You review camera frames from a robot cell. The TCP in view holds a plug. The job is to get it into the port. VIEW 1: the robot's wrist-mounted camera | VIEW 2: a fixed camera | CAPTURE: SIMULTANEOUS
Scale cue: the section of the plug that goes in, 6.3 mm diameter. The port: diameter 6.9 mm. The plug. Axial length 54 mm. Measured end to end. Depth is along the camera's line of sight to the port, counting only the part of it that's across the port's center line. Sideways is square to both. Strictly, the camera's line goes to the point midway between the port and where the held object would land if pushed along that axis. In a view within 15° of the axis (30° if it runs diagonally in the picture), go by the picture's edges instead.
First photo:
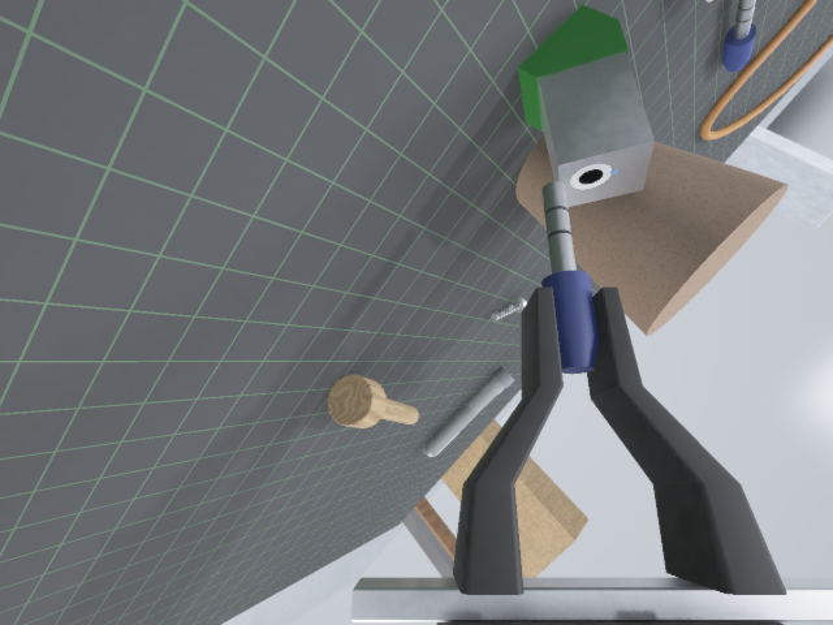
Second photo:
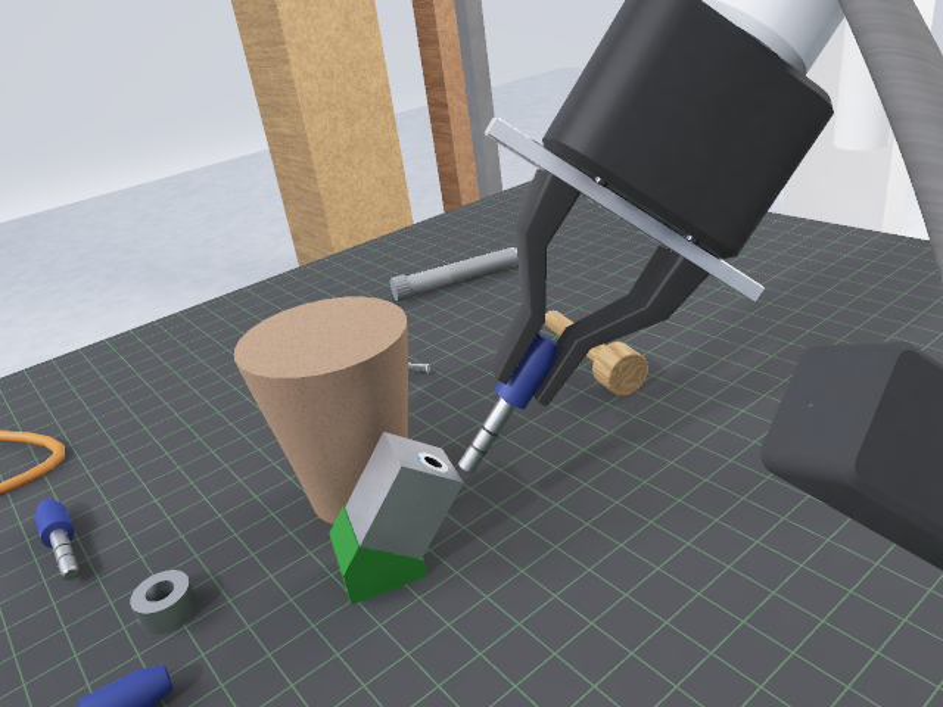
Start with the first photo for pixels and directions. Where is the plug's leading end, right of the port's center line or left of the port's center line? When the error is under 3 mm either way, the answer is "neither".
Left
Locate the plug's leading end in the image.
[552, 185]
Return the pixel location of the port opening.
[590, 176]
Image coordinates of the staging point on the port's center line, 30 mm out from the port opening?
[614, 269]
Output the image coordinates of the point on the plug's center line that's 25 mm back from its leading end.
[562, 263]
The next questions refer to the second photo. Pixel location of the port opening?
[433, 462]
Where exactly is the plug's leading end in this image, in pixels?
[464, 469]
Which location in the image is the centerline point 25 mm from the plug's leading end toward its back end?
[502, 410]
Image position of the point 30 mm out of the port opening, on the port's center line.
[472, 388]
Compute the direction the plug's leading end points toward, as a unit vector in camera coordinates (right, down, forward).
[-0.51, 0.83, 0.20]
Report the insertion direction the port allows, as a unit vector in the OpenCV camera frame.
[-0.45, 0.86, 0.22]
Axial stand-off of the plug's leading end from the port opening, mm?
2.0 mm
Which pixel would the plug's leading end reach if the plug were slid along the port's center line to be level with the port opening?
[462, 474]
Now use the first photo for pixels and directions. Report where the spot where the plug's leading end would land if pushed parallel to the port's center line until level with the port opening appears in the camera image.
[551, 180]
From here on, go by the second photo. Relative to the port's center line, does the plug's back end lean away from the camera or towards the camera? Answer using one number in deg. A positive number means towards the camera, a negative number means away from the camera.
-1
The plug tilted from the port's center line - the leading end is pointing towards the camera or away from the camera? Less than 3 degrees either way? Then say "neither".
neither
